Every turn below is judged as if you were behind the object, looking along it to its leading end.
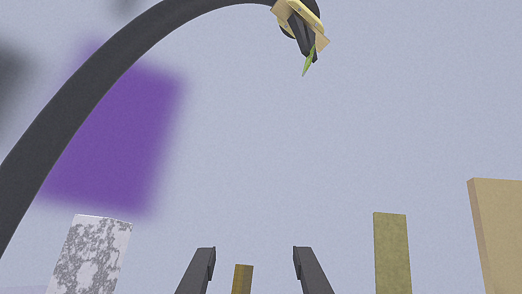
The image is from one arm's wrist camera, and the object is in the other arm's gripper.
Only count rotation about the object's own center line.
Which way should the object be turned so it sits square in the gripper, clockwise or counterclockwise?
Counterclockwise
